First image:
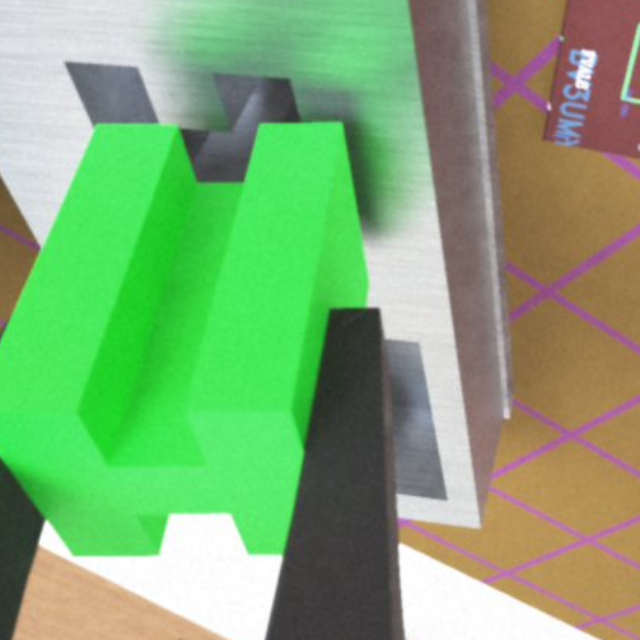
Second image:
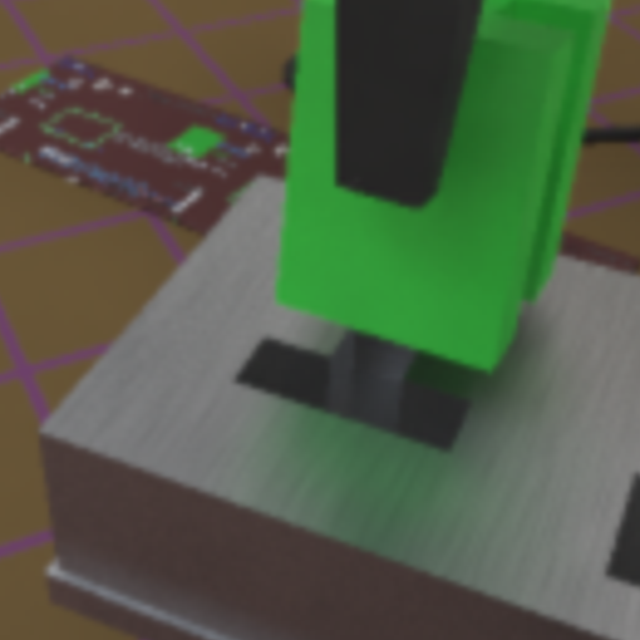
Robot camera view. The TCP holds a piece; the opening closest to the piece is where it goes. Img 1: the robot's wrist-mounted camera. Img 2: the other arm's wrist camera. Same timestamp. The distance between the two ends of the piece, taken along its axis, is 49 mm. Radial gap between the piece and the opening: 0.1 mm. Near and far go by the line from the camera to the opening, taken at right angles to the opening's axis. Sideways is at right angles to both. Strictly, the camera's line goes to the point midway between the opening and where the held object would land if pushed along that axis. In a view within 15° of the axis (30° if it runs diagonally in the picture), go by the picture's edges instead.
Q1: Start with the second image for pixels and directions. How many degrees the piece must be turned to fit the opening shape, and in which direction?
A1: 2° counterclockwise
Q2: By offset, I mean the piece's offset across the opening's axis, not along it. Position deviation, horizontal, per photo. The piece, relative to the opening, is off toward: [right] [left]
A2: Right
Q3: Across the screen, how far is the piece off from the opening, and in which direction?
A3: 5.6 mm to the right
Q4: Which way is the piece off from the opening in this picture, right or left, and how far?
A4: Right, 5.6 mm
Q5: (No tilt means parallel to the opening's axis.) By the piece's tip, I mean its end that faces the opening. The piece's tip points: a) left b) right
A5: a
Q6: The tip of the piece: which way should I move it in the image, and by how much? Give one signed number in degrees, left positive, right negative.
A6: -3°
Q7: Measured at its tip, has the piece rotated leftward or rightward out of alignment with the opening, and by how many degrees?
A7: Leftward, 3°
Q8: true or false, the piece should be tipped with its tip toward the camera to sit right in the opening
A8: false
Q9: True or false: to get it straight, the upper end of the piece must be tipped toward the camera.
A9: True
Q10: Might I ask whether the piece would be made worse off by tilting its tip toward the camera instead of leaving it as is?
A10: Yes
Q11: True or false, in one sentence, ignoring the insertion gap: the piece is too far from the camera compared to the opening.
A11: True, it is too far from the camera.
